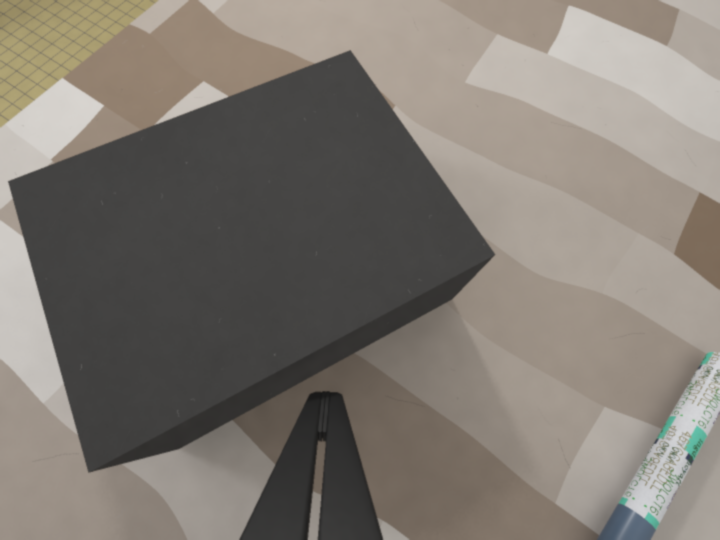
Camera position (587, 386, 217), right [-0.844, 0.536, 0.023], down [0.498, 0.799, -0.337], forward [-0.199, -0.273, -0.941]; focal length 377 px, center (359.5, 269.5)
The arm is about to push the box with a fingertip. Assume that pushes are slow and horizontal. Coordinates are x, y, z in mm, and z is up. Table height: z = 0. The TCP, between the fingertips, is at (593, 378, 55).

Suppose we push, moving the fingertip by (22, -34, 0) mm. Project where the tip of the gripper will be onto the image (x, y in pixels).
(240, 353)

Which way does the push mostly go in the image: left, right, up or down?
left

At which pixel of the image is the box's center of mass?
(264, 249)

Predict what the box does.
It slides, and turns clockwise by about 10° (seen from above).

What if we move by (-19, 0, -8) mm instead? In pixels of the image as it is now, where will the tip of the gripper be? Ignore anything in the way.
(365, 371)

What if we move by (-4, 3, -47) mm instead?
(341, 397)

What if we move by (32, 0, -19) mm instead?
(266, 437)

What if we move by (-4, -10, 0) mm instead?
(321, 368)

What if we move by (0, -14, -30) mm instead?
(315, 371)

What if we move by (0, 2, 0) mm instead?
(329, 400)

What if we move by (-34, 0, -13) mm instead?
(392, 354)
